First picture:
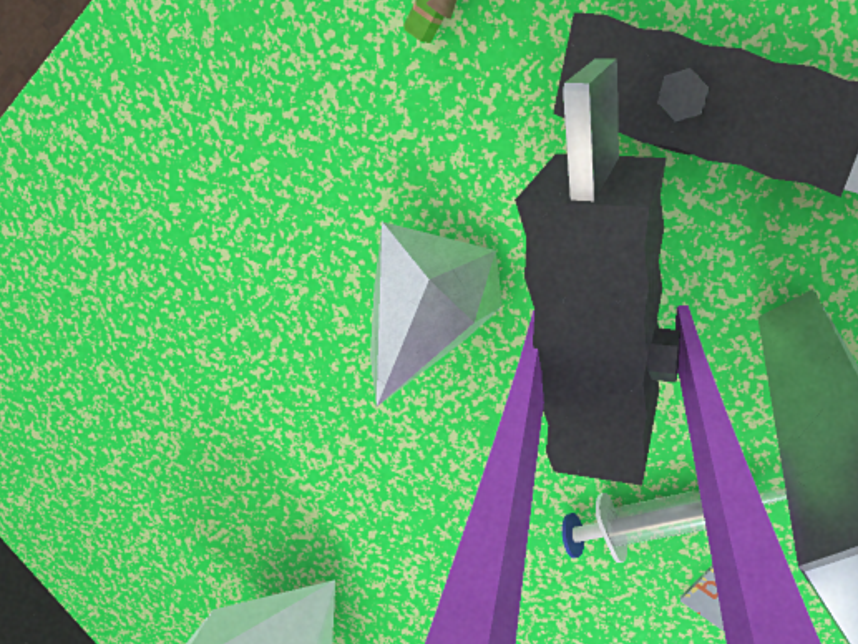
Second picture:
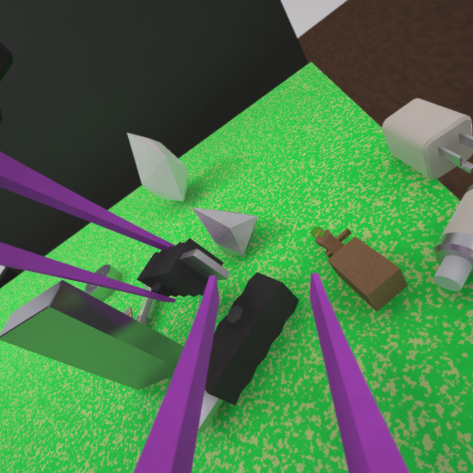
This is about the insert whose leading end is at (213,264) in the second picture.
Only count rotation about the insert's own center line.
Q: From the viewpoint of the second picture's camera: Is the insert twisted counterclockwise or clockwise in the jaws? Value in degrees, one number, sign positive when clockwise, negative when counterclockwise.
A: 12

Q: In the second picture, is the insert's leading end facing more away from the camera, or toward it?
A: toward

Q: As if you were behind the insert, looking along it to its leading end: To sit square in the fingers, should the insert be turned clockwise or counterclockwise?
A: clockwise
